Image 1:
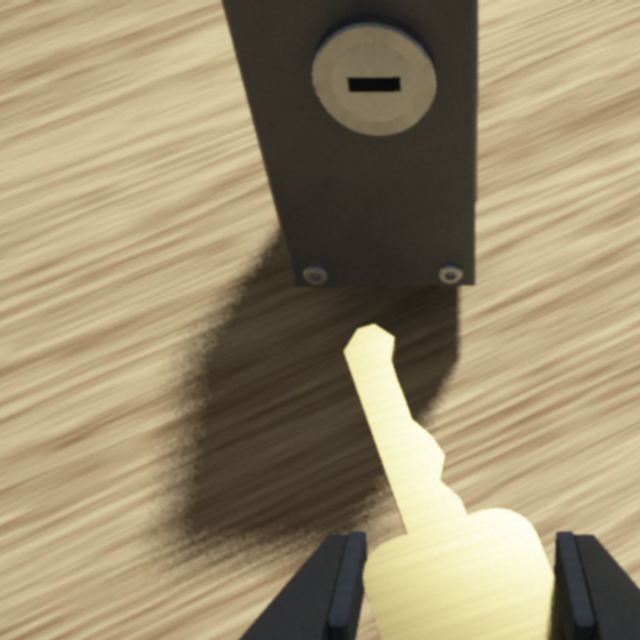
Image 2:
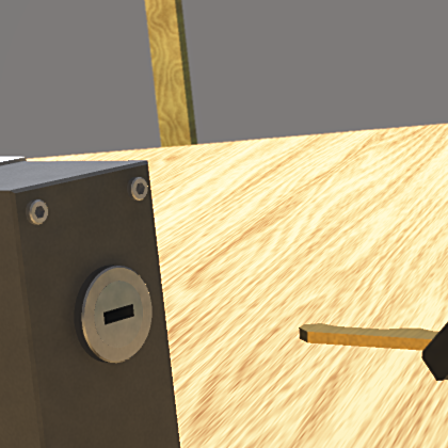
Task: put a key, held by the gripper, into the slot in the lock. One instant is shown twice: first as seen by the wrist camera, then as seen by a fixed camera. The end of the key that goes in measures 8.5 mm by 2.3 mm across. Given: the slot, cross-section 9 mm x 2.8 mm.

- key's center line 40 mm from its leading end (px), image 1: (453, 571)
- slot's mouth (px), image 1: (374, 84)
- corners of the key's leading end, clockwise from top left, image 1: (357, 329), (374, 324), (375, 333), (359, 338)
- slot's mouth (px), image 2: (118, 314)
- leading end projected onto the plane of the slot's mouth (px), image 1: (379, 91)
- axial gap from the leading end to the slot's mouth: 51.5 mm
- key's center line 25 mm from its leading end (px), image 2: (421, 339)
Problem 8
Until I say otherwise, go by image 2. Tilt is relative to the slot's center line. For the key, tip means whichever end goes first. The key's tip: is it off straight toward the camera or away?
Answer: Toward, by 19°.
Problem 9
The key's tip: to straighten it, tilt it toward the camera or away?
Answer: Away, by 19°.
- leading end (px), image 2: (301, 331)
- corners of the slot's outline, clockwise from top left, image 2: (103, 312), (132, 303), (134, 316), (104, 325)
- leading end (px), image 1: (366, 331)
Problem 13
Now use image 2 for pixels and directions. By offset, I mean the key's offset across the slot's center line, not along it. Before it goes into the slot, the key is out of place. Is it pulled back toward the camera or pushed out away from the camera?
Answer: Pushed out
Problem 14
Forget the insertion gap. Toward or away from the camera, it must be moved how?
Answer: Toward the camera
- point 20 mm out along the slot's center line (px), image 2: (184, 318)
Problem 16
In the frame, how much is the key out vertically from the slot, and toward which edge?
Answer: 1.0 mm, toward the bottom edge
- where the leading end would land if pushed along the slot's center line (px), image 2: (122, 319)
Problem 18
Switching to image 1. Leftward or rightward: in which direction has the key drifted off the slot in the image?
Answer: Rightward
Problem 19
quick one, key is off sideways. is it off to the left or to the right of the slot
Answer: to the right
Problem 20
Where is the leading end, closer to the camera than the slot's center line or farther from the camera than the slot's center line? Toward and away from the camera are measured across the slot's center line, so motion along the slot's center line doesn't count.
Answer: farther
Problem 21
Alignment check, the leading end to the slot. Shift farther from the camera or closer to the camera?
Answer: closer
